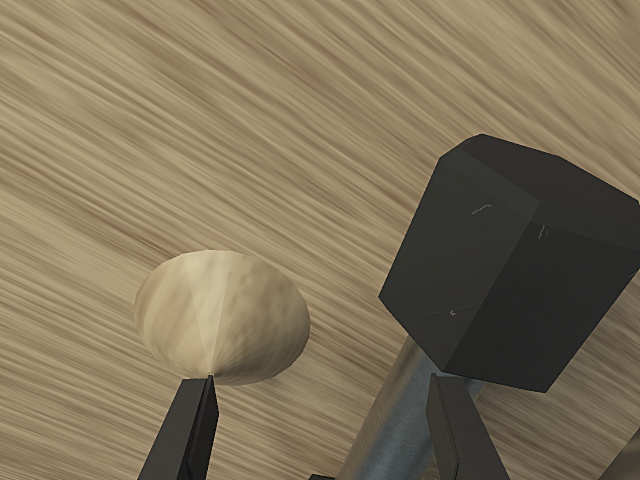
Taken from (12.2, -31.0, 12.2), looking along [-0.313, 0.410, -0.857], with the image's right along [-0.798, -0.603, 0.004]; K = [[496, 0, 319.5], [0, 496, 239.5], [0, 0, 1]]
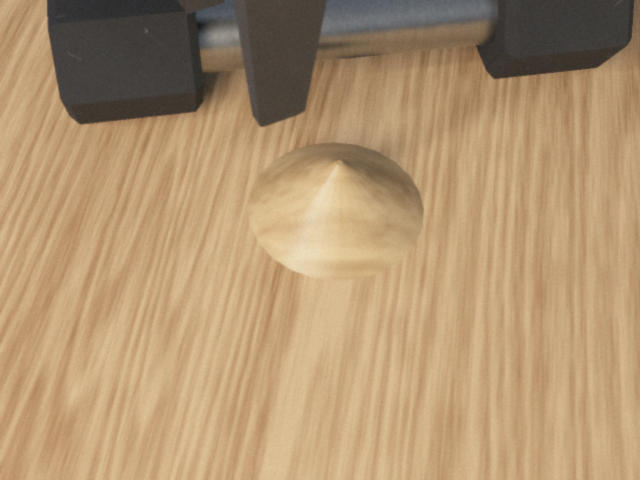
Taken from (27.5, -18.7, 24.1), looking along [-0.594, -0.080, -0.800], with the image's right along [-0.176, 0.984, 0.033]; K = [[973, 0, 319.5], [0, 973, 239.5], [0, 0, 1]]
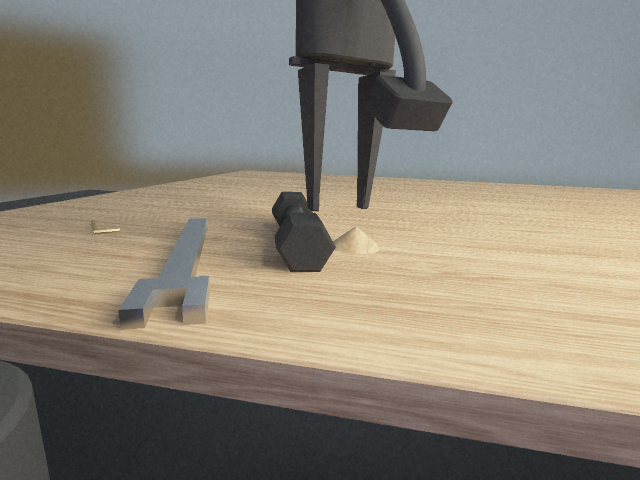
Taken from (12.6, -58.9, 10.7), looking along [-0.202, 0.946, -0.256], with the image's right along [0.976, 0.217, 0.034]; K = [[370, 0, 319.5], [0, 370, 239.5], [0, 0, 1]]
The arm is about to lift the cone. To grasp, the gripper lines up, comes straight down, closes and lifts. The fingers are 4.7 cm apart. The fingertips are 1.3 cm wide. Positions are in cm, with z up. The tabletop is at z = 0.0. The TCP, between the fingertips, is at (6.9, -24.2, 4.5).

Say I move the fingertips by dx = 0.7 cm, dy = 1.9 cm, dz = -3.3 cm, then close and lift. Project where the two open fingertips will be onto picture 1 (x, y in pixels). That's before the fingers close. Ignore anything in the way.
(181, 333) and (343, 332)

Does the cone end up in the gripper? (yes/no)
no

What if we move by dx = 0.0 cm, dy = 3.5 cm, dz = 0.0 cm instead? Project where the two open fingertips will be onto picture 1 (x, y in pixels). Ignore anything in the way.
(144, 471) and (332, 470)

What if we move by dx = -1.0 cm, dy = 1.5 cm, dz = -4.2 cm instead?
(243, 330) and (393, 329)

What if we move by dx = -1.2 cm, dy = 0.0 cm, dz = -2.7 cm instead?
(270, 336) and (440, 334)

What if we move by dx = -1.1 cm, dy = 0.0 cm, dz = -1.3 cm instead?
(264, 372) and (451, 371)

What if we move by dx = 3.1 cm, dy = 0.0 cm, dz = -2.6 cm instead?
(128, 259) and (318, 258)

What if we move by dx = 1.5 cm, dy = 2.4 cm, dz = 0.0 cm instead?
(106, 425) and (308, 424)
